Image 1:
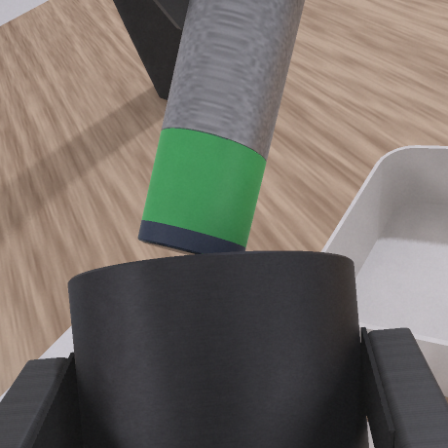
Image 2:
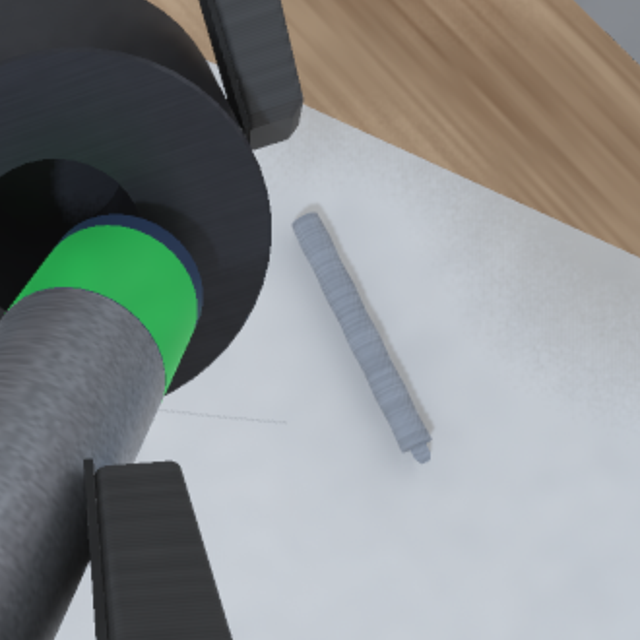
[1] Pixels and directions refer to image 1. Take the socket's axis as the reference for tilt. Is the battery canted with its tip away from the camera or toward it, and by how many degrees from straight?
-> Tip away from the camera, 6.9°
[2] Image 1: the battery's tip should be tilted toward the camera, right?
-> yes
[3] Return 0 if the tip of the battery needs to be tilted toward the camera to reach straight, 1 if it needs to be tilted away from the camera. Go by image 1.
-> 0
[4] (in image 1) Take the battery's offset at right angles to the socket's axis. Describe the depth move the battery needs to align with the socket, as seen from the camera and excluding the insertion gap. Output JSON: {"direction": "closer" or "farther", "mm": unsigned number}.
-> {"direction": "closer", "mm": 6.5}
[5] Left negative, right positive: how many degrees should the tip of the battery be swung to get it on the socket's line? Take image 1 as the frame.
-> 18.2°
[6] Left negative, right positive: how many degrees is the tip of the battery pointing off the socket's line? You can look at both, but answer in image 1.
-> -18.2°
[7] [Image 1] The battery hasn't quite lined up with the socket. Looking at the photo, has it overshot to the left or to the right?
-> It has overshot to the left.
